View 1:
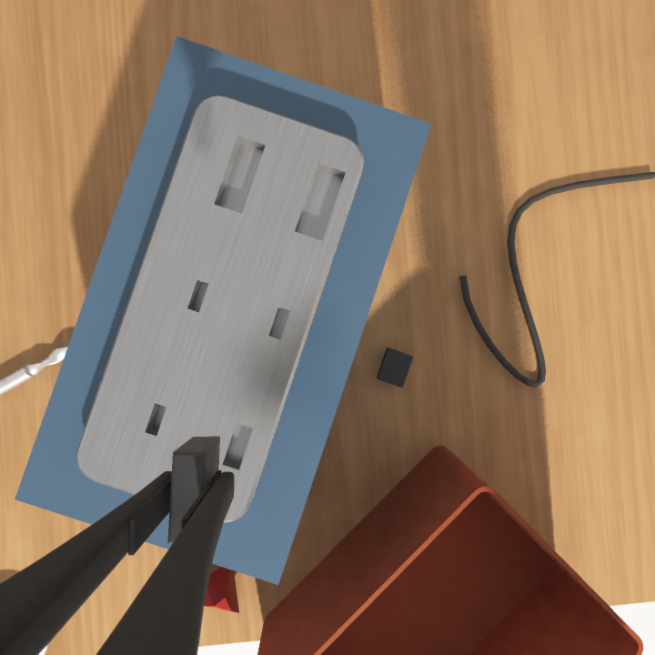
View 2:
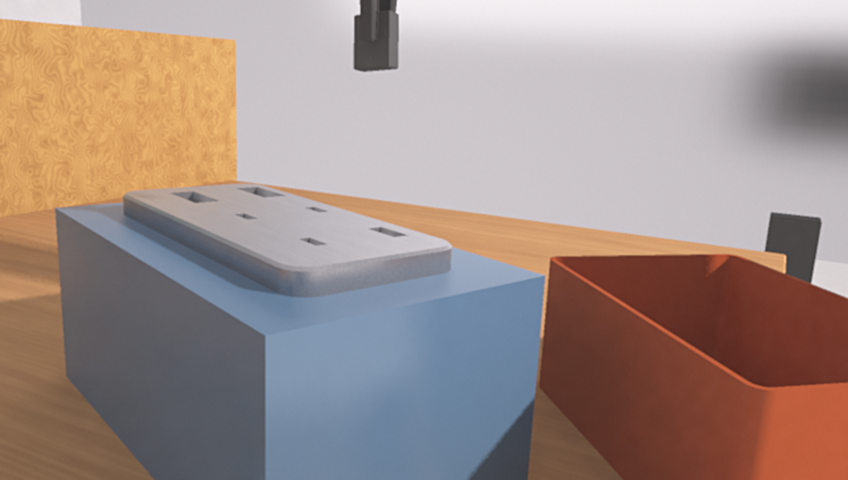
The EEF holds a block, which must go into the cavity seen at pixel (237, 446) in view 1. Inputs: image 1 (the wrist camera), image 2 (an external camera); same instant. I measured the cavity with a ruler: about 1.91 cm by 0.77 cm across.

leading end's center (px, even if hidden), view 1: (205, 471)
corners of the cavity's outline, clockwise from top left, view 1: (236, 423), (253, 428), (239, 470), (222, 464)
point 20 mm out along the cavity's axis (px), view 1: (227, 461)
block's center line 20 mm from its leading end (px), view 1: (190, 493)
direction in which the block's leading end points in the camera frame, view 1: [-0.14, 0.12, 0.98]
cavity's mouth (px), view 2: (387, 231)
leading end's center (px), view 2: (375, 69)
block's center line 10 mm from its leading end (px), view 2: (376, 45)
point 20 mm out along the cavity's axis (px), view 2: (389, 186)
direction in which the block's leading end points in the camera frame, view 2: [-0.02, 1.00, 0.07]
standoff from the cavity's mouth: 68.3 mm
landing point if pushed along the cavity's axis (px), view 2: (370, 225)
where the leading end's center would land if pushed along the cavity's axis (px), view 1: (249, 417)
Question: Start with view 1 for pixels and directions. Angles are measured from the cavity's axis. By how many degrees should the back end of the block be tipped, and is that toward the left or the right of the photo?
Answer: 6.6°, toward the left.
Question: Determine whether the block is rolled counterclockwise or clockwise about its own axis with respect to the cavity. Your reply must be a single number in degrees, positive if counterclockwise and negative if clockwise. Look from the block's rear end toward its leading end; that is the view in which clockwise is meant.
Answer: 17.4
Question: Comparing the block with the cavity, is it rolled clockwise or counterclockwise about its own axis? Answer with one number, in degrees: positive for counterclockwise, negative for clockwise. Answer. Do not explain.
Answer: 17.4
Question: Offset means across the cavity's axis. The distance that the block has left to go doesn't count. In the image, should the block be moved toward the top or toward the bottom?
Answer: Bottom
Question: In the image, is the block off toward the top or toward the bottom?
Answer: Top
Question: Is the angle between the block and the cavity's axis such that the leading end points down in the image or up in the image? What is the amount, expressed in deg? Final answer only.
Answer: down, 5.9°
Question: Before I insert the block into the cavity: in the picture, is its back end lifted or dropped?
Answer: Lifted
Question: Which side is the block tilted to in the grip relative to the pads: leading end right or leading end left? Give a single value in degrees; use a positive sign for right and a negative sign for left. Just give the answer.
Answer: -6.6
